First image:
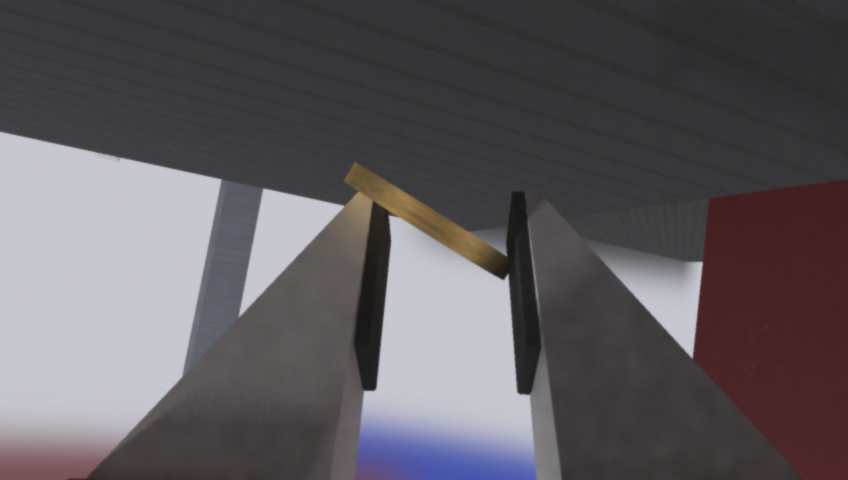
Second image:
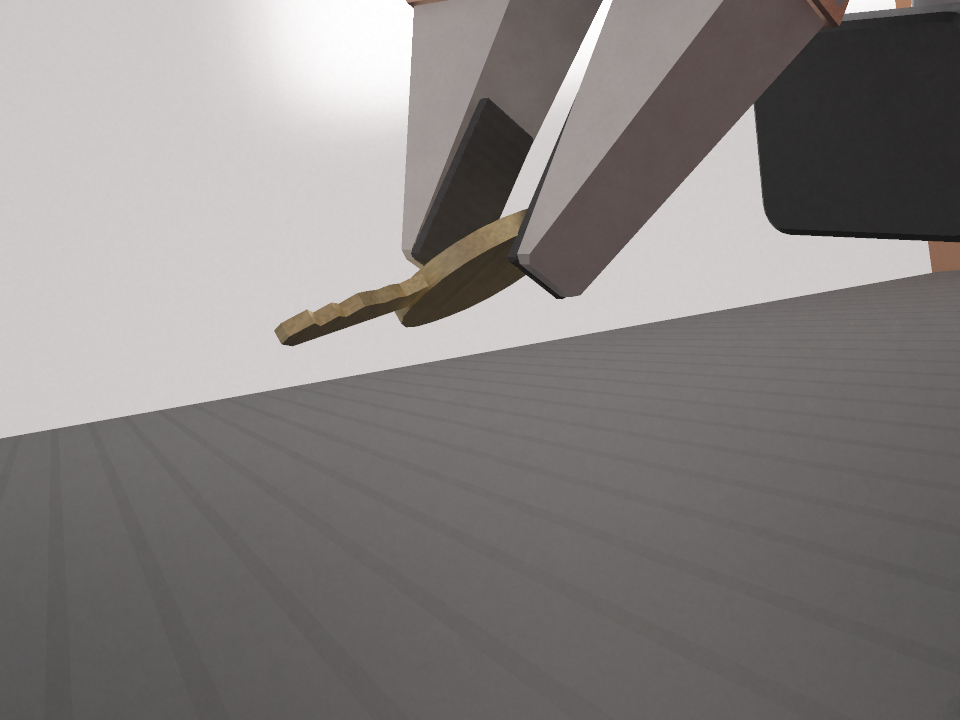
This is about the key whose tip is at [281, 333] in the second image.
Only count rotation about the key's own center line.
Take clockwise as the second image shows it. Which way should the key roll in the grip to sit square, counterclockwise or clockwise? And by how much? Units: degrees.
31° clockwise
